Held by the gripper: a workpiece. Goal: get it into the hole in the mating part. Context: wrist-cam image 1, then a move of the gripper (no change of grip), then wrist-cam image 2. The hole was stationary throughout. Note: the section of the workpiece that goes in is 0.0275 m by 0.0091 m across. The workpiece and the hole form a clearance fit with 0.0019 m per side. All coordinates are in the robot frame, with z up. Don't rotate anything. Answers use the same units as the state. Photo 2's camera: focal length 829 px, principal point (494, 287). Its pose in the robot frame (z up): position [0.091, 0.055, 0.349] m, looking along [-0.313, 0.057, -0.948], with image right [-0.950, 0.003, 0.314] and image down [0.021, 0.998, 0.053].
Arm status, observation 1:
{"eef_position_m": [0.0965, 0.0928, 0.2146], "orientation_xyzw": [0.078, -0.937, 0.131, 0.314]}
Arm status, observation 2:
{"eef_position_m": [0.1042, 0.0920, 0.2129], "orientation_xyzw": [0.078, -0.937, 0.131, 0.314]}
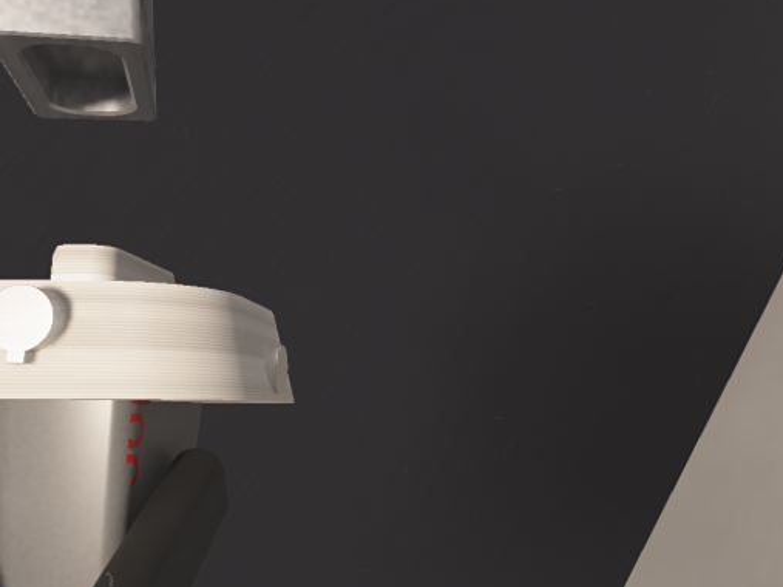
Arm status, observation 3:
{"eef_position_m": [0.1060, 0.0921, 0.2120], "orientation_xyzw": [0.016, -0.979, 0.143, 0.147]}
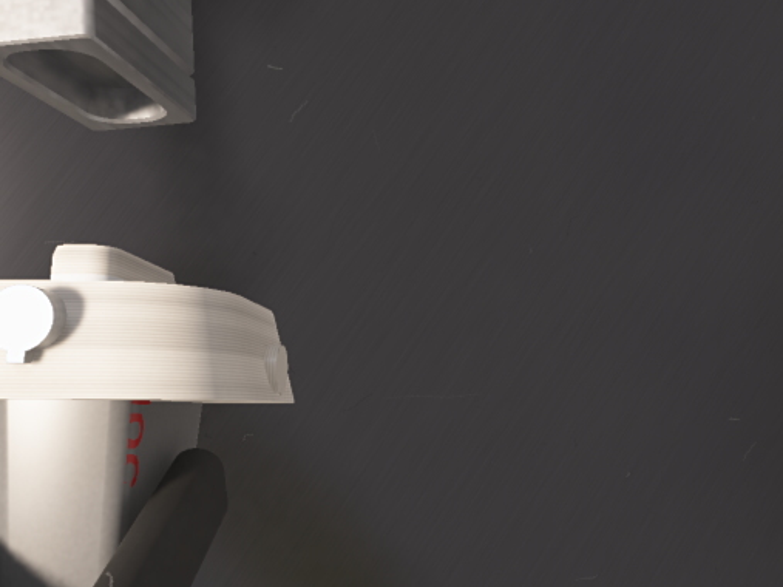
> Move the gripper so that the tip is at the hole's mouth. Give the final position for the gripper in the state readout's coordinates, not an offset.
[0.1103, 0.0649, 0.2027]
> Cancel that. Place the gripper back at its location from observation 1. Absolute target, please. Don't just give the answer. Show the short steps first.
Now at [0.1060, 0.0921, 0.2120]
Move by [-0.0095, 0.0007, 0.0026]
x: 0.1060 - 0.0095 = 0.0965
y: 0.0921 + 0.0007 = 0.0928
z: 0.2120 + 0.0026 = 0.2146
Answer: [0.0965, 0.0928, 0.2146]
